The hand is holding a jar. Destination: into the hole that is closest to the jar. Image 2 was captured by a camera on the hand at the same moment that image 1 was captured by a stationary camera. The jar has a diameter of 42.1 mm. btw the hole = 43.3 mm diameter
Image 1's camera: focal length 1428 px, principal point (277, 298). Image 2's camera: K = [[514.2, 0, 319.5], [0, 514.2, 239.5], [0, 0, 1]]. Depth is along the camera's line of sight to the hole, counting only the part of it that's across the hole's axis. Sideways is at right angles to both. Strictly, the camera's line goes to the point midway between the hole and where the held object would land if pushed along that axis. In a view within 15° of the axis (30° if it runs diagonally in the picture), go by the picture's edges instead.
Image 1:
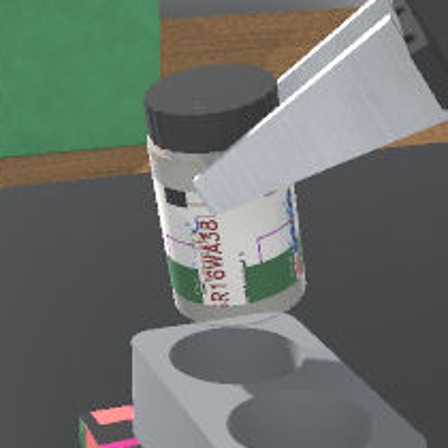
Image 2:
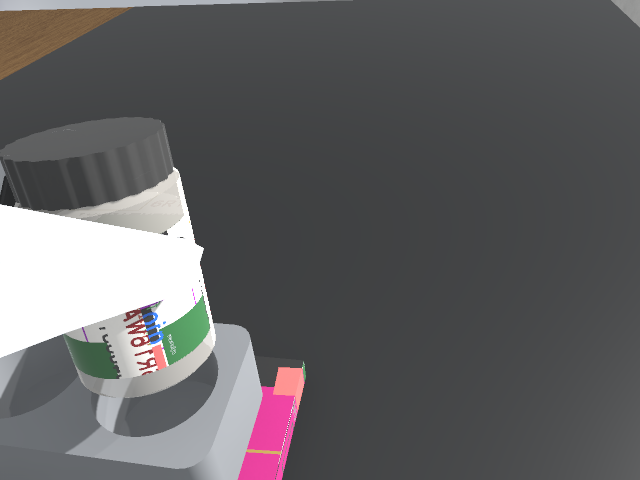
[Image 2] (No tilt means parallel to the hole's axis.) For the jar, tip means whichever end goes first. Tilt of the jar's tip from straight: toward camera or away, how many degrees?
Toward, 10°
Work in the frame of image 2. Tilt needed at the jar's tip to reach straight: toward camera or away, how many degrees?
Away, 10°
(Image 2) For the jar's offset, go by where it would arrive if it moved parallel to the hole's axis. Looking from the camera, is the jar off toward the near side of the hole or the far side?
Near side
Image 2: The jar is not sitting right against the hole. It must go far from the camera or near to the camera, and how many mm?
Far from the camera, by 5.5 mm.
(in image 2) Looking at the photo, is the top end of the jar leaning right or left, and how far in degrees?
Right, 4°
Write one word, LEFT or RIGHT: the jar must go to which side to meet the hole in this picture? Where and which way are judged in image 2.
LEFT
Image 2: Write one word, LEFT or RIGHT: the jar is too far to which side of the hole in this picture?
RIGHT
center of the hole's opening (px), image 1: (236, 354)
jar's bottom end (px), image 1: (241, 296)
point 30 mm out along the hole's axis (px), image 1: (237, 267)
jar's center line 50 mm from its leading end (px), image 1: (219, 153)
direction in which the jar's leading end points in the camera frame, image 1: [0.12, 0.86, 0.49]
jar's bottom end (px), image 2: (150, 354)
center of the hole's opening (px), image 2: (155, 380)
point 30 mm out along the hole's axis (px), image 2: (130, 319)
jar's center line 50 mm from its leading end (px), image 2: (107, 211)
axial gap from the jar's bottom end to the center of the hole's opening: 18.0 mm
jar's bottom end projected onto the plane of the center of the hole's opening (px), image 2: (164, 389)
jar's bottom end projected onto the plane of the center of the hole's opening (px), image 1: (240, 347)
